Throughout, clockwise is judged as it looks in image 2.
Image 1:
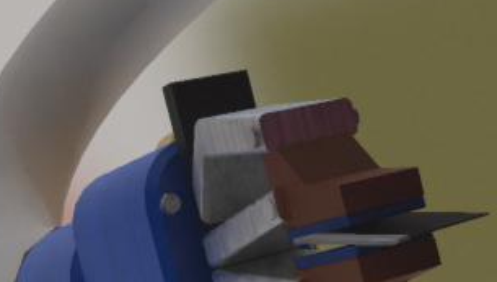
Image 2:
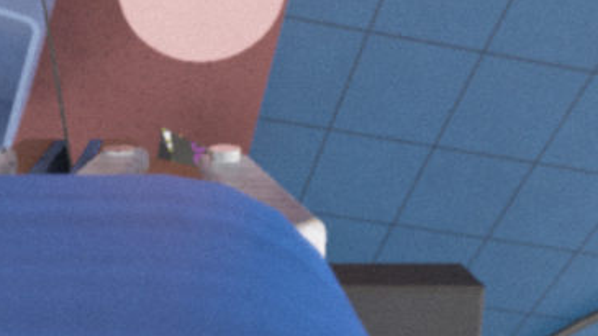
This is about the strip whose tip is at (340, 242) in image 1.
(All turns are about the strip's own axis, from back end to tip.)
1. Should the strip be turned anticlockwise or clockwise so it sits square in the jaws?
Clockwise
